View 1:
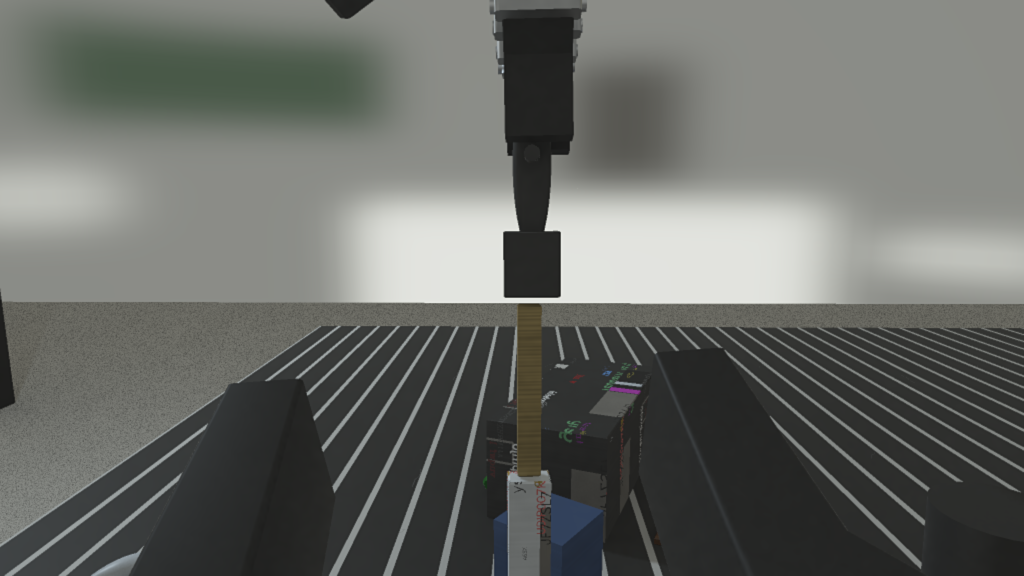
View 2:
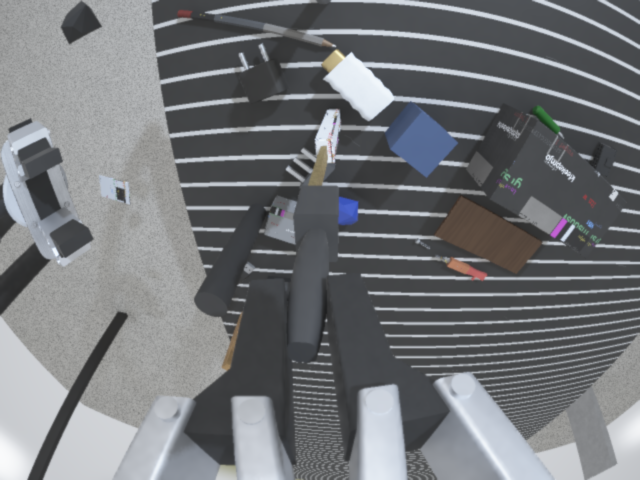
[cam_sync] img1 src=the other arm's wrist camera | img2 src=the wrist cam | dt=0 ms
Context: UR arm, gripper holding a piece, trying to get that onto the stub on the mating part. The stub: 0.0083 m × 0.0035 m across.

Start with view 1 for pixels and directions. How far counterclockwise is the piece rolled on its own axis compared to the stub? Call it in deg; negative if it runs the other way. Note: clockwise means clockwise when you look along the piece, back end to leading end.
-5

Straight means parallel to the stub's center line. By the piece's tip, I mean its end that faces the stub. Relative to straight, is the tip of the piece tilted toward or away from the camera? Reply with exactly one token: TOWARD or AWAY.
TOWARD

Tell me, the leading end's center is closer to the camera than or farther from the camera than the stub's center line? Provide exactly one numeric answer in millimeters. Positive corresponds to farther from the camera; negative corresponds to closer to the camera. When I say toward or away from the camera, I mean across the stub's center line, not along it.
+4.1

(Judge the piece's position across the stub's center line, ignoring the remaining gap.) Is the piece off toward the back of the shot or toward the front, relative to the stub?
Toward the back

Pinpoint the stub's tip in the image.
(529, 303)

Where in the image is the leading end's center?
(532, 295)

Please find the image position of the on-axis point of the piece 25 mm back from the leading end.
(531, 222)

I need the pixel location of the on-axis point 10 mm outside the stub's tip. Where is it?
(529, 274)

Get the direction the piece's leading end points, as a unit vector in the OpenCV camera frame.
[0.00, 0.99, 0.12]

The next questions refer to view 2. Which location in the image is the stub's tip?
(310, 202)

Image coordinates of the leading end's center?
(320, 207)

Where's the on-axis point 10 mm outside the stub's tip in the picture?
(307, 214)

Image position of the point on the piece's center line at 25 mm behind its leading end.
(315, 244)

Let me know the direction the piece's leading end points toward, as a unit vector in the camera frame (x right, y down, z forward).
[0.06, -0.57, 0.82]

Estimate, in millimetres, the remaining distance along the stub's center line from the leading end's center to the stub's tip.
2.2 mm

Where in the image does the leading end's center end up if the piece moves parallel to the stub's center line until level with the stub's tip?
(320, 204)

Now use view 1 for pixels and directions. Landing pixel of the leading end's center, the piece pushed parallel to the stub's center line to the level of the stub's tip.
(532, 301)
